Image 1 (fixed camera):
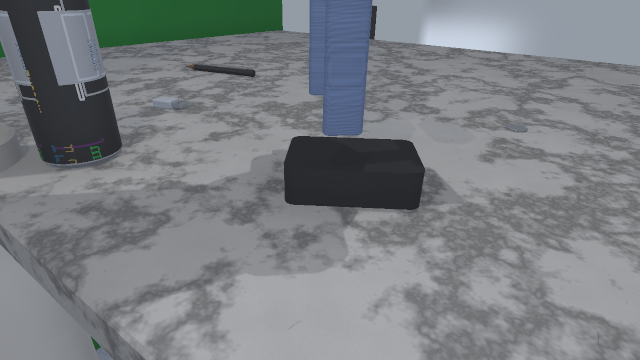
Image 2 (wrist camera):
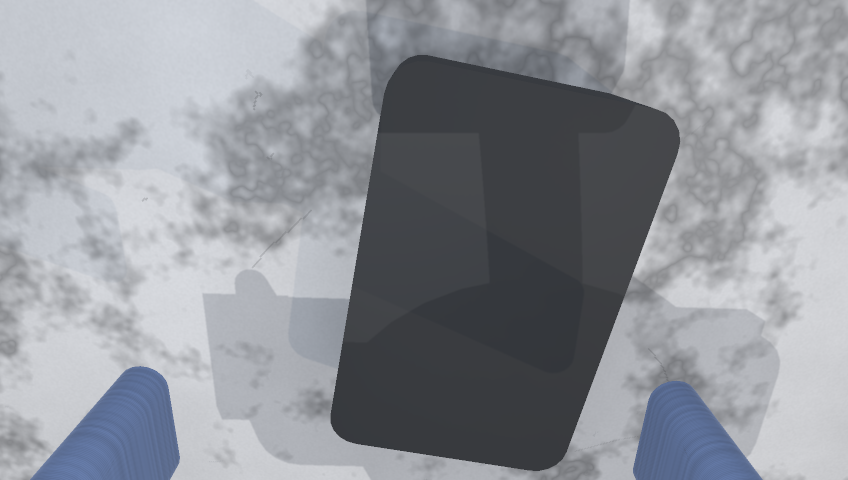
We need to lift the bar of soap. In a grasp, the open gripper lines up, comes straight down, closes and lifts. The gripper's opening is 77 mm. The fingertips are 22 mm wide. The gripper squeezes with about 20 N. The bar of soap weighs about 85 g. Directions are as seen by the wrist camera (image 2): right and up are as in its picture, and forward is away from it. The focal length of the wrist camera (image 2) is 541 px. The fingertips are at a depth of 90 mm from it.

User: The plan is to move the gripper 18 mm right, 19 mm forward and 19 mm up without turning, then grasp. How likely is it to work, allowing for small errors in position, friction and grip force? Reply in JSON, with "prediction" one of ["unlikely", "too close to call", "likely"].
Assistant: {"prediction": "too close to call"}

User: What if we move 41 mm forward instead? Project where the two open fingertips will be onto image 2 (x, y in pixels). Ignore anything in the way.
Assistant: (252, 362) and (569, 371)

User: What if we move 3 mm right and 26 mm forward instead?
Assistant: (247, 377) and (603, 387)

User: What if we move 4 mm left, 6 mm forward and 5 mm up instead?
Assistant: (167, 376) and (600, 388)

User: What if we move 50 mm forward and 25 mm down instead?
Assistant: (265, 451) and (561, 458)
